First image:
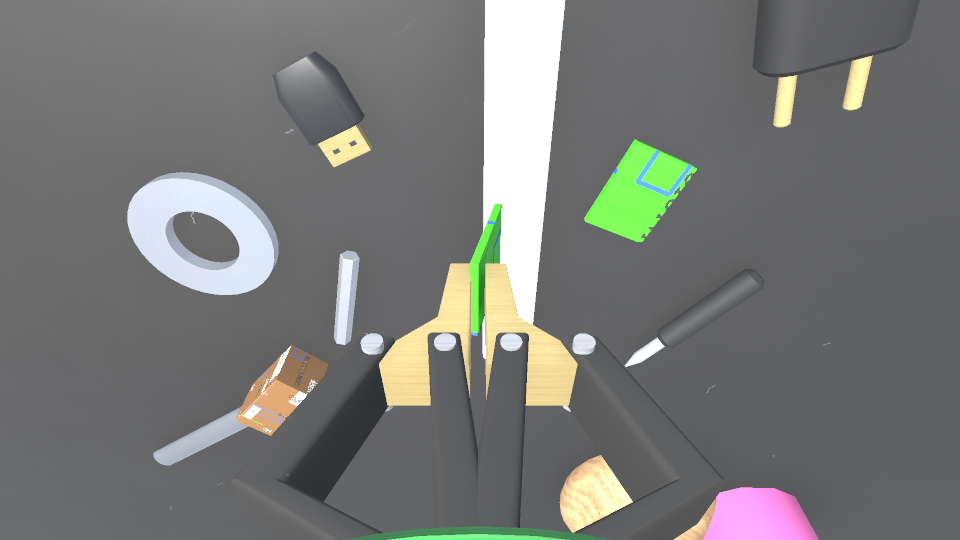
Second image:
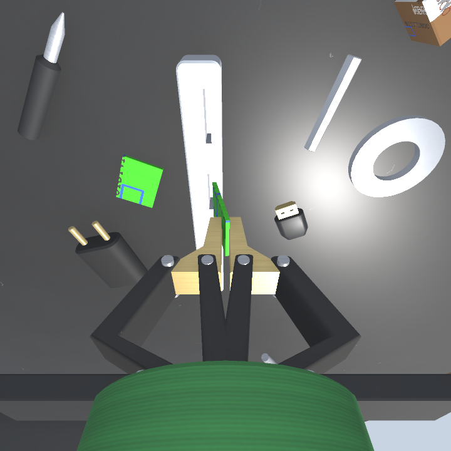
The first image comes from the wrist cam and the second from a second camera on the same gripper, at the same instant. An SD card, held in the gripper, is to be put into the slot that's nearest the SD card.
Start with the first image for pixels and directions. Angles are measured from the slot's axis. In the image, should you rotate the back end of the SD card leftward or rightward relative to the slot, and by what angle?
Rightward, 13°
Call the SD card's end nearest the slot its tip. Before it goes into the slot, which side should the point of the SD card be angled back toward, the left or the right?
It should be angled back toward the left.
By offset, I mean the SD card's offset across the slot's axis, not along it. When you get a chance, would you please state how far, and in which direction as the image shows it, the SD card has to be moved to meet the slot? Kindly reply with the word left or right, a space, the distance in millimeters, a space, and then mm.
right 2.5 mm
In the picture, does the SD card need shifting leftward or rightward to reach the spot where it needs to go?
It needs shifting rightward.
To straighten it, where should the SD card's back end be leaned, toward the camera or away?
It should be leaned away from the camera.
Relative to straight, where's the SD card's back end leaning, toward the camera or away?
It's leaning toward the camera.
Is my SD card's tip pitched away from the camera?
Yes.
